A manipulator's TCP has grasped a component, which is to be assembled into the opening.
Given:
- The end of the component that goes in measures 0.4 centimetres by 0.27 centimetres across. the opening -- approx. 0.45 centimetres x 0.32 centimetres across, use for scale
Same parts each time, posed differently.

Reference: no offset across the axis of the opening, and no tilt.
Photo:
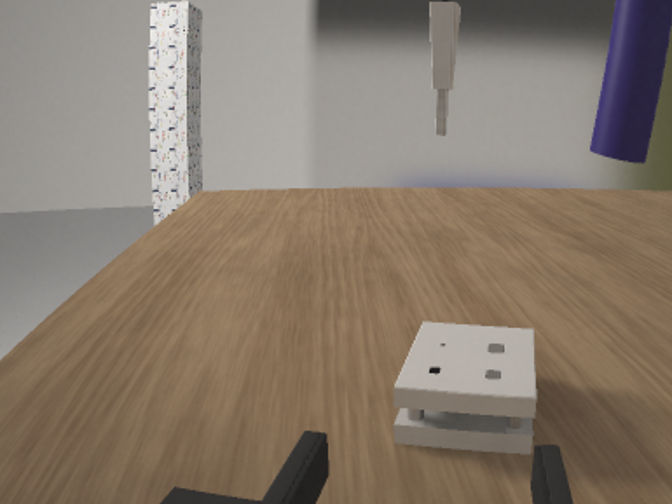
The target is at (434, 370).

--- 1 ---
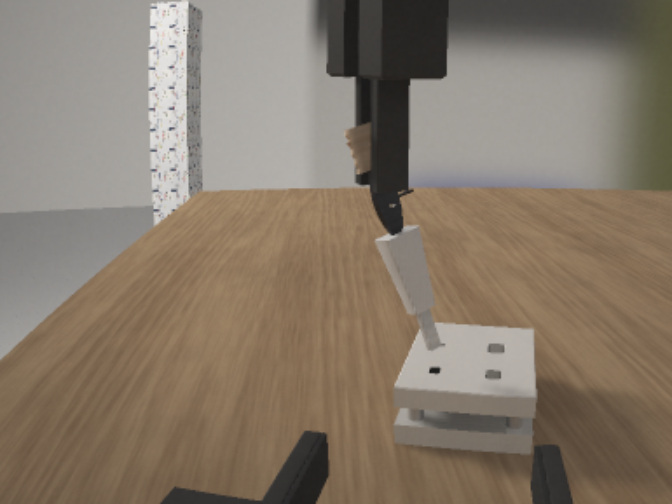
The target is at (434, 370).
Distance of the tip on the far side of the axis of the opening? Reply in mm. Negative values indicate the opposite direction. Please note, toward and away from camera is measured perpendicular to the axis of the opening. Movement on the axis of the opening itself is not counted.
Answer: -2.9
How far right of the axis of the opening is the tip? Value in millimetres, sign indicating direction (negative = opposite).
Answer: -0.2
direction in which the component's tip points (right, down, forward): [0.28, 0.92, 0.27]
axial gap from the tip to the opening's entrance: 8.8 mm

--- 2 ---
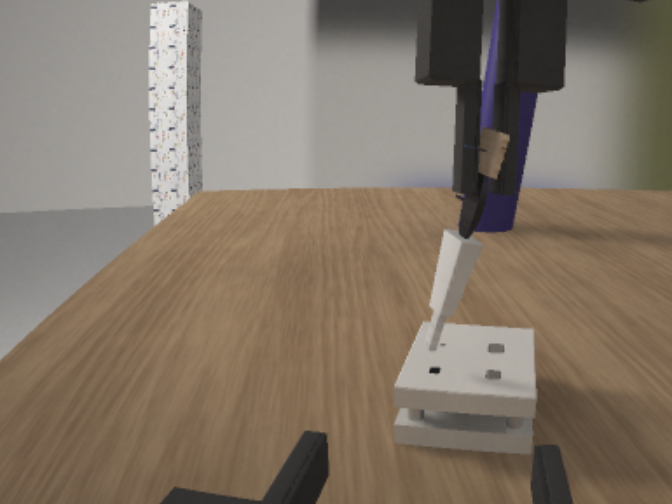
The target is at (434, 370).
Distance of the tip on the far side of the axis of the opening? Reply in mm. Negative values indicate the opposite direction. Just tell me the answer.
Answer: 1.4
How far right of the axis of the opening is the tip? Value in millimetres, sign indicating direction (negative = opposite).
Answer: -1.6
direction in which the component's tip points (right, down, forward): [-0.28, 0.92, 0.26]
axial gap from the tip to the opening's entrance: 6.7 mm

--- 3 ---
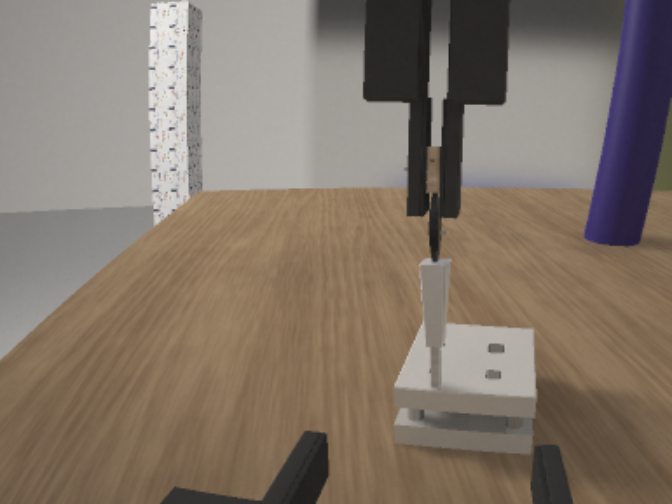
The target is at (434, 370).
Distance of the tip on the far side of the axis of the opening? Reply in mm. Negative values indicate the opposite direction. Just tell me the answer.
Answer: -10.6
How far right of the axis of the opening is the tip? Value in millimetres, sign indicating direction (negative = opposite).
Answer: 0.4
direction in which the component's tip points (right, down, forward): [-0.01, 0.99, 0.16]
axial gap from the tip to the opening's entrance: 0.4 mm

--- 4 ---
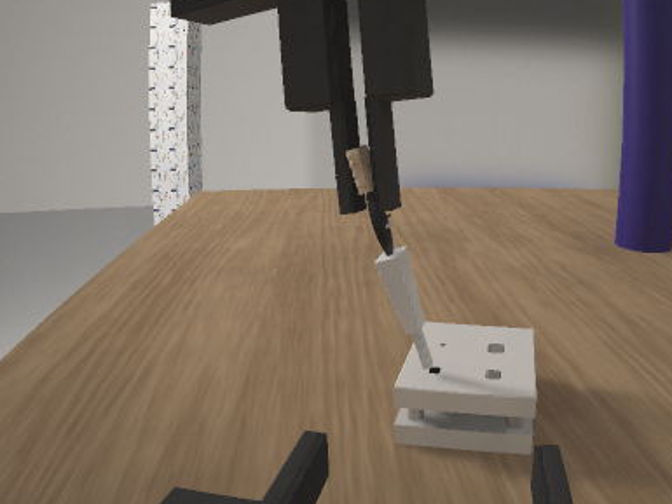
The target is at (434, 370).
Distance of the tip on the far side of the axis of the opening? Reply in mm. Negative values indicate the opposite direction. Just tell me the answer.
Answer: -2.2
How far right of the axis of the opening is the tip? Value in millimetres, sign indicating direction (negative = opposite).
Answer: -1.9
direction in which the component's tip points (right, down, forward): [0.28, 0.93, 0.25]
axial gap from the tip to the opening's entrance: 2.4 mm

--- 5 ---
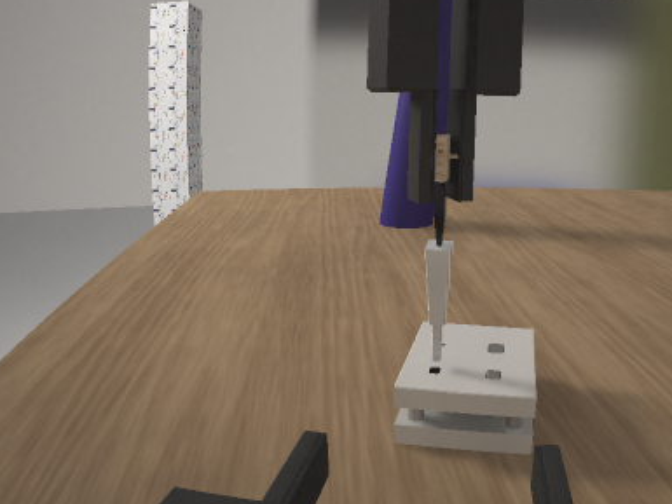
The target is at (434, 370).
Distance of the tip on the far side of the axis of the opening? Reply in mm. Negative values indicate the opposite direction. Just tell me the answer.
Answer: 2.4
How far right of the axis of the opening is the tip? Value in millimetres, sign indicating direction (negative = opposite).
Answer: 0.5
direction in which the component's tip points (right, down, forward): [-0.04, 0.96, 0.27]
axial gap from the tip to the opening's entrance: 2.7 mm

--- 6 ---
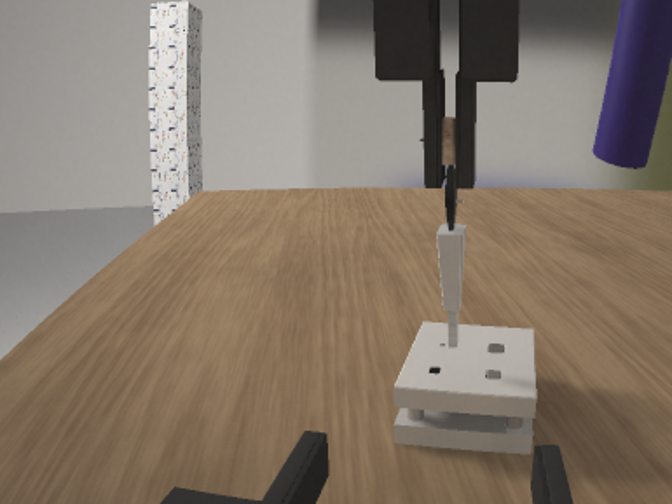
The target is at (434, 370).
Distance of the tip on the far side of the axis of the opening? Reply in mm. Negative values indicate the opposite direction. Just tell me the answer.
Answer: 1.6
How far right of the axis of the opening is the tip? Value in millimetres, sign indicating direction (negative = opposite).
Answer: 5.2
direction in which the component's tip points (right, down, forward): [0.01, 0.96, 0.30]
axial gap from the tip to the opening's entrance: 7.8 mm

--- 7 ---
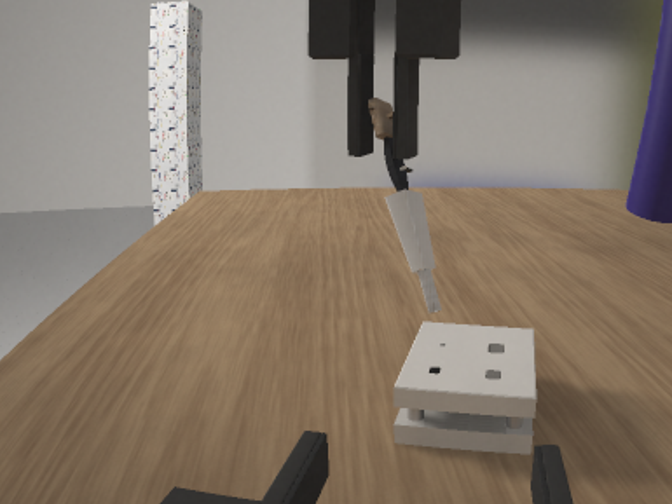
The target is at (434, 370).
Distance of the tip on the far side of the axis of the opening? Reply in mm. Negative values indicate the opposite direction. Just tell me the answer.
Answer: -1.6
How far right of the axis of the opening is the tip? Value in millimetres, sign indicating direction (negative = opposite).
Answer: -0.2
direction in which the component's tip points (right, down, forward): [0.27, 0.95, -0.13]
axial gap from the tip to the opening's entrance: 19.4 mm
